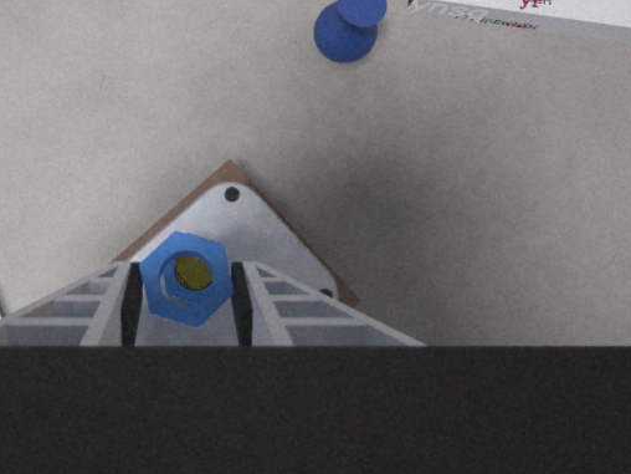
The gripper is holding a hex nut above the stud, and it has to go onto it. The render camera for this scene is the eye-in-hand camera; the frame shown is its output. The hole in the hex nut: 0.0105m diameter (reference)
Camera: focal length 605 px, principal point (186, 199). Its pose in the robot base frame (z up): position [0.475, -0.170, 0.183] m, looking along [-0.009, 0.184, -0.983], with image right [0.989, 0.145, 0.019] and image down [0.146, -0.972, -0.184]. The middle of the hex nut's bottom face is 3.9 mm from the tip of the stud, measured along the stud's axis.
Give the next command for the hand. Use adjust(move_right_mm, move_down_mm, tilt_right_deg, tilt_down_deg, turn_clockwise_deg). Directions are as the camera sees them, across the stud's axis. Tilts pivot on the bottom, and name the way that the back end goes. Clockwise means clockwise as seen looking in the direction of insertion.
adjust(2.7, -4.7, 1, 3, 0)
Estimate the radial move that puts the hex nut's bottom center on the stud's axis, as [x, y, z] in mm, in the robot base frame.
[2.0, 5.0, 0.0]
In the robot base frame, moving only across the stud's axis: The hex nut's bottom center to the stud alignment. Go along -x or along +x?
+x
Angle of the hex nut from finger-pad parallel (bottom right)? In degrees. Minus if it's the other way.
0
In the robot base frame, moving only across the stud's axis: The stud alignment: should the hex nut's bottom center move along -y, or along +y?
+y
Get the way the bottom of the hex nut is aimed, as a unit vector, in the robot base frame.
[0.03, -0.04, -1.00]
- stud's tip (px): (199, 260)
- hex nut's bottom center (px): (186, 282)
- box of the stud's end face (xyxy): [176, 237, 222, 284]
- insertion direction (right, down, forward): [-0.02, 0.18, 0.98]
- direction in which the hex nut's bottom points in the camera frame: [0.00, 0.23, 0.97]
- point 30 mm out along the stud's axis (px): (206, 244)
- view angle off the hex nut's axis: 5 degrees
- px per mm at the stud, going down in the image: 4.9
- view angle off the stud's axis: 5 degrees
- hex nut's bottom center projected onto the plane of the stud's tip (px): (186, 283)
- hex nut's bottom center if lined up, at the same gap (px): (199, 259)
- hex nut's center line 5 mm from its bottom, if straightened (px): (187, 281)
